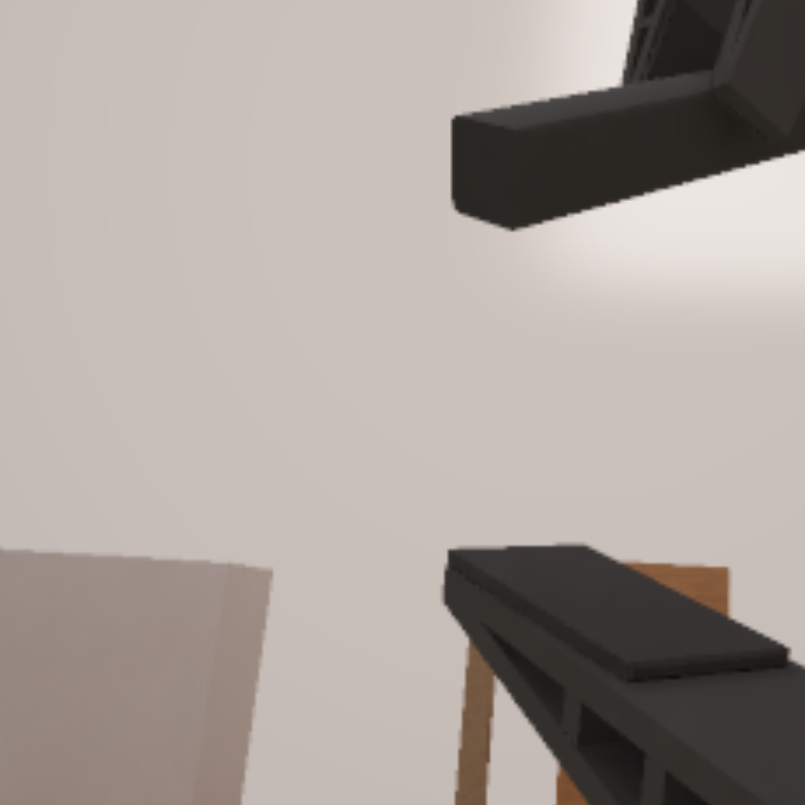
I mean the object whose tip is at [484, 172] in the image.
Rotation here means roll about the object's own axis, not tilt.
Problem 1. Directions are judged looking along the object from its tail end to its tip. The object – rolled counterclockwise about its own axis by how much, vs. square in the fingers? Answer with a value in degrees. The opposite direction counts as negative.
27
